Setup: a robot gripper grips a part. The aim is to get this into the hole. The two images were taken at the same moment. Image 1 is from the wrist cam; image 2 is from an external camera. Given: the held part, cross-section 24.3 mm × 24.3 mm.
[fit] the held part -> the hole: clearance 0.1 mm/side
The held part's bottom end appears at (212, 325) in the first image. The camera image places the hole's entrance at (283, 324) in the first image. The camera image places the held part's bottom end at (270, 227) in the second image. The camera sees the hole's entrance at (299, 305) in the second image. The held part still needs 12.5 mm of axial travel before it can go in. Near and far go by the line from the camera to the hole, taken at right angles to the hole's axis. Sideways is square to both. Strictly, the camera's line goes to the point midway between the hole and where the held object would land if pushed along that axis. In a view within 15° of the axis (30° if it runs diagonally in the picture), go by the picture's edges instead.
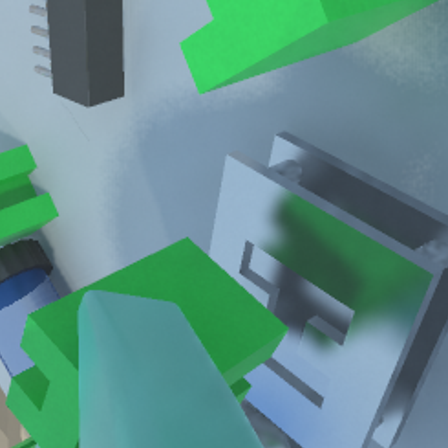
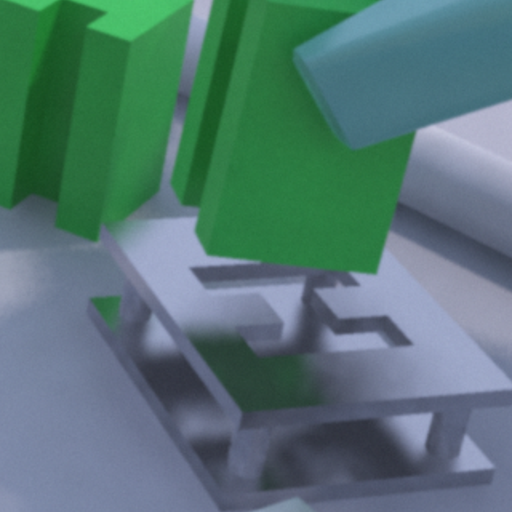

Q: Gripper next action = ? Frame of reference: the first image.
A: Swing the part's rear end 5° away from the viewer, pivoting on its leading end. Turn it 12° anticlockwise, as seen from its rear end. Move the part 6 mm toward the bottom of the picture and 2 mm toward the viewer. Then push it straight in.
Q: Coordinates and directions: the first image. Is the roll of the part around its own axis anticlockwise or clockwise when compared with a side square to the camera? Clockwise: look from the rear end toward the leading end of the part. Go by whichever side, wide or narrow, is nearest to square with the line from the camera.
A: Anticlockwise
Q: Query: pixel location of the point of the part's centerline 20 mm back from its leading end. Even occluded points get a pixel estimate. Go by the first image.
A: (136, 371)
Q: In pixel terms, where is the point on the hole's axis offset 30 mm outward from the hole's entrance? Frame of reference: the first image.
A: (164, 394)
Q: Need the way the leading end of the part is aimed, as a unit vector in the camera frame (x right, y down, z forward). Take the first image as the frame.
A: [0.75, -0.34, 0.58]
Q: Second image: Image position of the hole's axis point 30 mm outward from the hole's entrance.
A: (341, 119)
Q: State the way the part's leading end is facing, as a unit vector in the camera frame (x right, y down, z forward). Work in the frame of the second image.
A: [-0.18, 0.91, 0.38]
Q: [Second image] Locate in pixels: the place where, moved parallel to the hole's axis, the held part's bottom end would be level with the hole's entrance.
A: (254, 303)
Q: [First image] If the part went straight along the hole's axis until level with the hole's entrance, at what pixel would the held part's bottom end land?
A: (258, 299)
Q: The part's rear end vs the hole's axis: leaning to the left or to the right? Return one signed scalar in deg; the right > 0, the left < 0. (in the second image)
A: 2
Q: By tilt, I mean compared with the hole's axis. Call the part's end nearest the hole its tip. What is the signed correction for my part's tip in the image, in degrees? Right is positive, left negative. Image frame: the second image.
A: 2°
